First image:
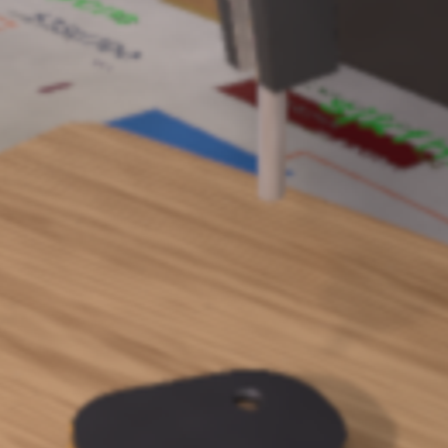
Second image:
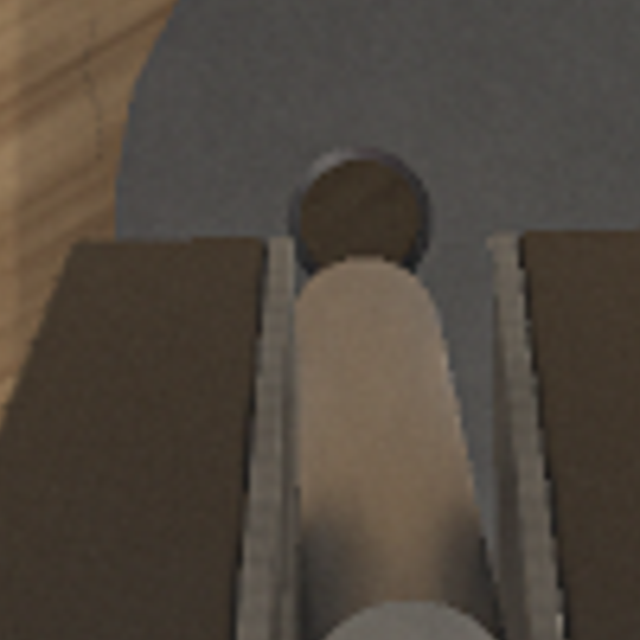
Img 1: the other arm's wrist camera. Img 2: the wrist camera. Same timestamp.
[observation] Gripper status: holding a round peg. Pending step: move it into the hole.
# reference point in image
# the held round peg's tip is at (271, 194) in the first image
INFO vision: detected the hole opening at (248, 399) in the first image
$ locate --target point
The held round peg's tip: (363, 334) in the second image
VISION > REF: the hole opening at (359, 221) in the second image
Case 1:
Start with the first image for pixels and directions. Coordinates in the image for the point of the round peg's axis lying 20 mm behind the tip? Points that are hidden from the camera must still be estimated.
(272, 114)

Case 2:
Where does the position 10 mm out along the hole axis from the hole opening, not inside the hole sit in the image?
(252, 364)

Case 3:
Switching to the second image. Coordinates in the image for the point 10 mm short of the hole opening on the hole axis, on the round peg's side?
(361, 234)

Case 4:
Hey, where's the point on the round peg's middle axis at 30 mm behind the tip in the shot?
(389, 550)

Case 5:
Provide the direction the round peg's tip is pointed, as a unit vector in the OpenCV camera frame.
[-0.05, -0.02, 1.00]

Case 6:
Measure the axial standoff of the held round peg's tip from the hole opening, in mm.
54.8 mm

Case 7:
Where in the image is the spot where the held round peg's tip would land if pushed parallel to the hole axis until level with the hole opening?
(354, 233)

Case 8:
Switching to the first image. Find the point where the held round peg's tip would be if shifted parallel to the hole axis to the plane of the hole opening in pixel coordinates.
(245, 398)

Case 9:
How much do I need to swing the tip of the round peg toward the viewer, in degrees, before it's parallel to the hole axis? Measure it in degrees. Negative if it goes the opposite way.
5

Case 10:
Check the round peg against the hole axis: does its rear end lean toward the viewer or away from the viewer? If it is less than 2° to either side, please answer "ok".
toward

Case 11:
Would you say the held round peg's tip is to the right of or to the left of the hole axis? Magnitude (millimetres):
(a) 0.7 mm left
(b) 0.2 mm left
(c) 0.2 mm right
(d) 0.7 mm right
a

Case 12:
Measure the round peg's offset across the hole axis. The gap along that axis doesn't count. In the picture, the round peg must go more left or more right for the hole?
More right

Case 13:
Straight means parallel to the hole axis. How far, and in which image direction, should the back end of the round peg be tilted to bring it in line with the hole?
6° to the right

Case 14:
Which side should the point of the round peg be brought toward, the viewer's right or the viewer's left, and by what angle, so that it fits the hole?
The viewer's left, 6°
